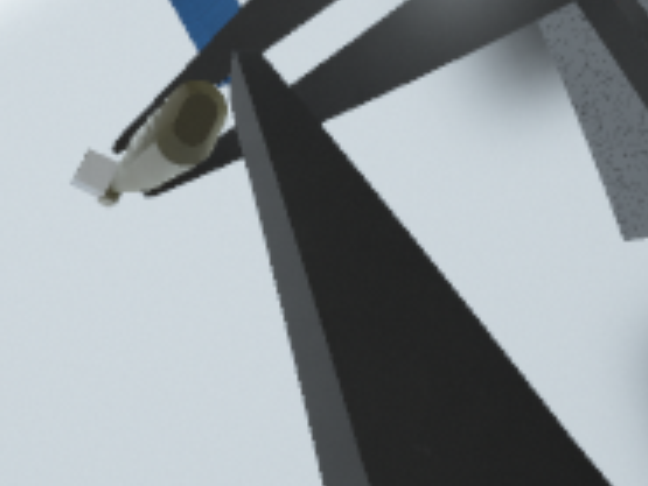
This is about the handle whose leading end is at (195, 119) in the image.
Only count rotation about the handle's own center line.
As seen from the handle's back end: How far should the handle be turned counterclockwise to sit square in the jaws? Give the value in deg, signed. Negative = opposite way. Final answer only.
29

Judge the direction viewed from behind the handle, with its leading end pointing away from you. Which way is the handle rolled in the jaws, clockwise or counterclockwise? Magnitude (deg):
29° clockwise
